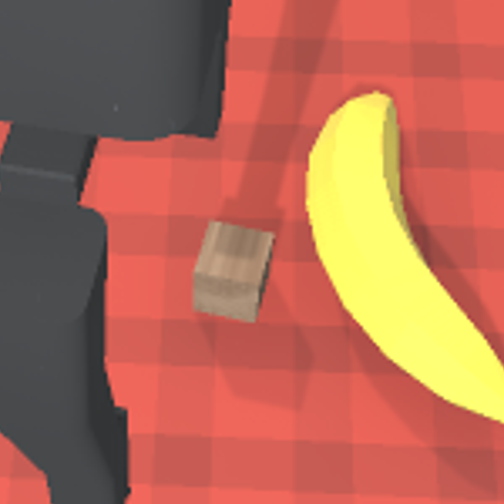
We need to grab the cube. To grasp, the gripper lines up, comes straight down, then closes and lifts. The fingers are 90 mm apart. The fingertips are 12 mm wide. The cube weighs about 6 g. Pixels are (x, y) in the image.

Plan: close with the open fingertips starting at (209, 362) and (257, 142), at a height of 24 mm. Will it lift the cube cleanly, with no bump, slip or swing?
No
